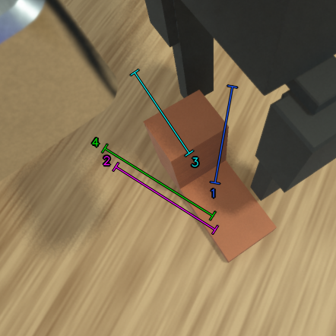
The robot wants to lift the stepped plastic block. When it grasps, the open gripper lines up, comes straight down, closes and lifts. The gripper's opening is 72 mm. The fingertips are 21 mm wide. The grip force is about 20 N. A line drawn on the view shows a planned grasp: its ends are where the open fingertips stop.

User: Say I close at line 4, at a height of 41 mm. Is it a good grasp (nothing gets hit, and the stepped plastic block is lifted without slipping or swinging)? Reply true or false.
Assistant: false
